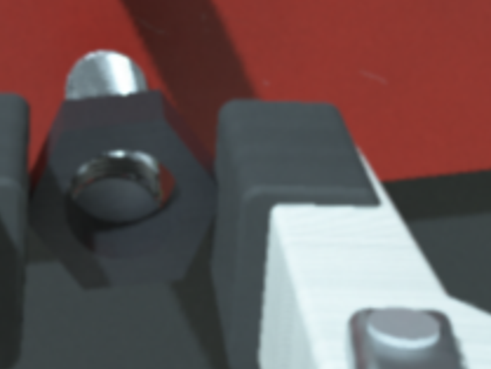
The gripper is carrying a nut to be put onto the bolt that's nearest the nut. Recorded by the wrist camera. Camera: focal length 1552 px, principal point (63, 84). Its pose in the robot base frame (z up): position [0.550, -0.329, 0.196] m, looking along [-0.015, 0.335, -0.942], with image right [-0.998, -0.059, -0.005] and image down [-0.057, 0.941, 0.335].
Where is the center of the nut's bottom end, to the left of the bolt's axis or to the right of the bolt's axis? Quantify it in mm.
Right, 1.0 mm

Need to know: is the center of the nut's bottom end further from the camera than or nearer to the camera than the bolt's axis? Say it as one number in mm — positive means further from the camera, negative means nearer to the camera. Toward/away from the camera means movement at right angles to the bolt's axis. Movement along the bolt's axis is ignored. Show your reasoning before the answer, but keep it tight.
Leading end at (120, 170), bolt at (113, 221)
Gap along the axis ≈ 0.1 mm
Pushed straight on, it lands at (120, 169)
Its miss has a component of 50.8 px nearer to the camera
Scale that way ≈ 9.46 px/mm
Offset = 50.8 / 9.46 = 5.4 mm
Answer: -5.4

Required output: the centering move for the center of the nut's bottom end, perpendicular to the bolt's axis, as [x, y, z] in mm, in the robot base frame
[0.3, 5.5, 0.0]

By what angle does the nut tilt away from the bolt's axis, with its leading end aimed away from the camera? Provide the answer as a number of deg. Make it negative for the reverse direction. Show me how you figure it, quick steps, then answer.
If it were straight, the nut would be seen about 23° from end-on
It's seen about 23° from end-on
Its back end leans 23 - 23 = 0°
Answer: 0

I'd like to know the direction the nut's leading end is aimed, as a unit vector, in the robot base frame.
[0.00, 0.00, -1.00]

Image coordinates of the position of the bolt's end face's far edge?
(116, 265)

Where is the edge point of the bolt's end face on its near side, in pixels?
(110, 176)

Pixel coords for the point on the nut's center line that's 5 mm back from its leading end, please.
(122, 191)

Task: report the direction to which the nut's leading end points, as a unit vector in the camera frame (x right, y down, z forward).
[0.01, -0.33, 0.94]

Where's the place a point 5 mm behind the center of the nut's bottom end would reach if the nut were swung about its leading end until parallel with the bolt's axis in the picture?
(122, 191)
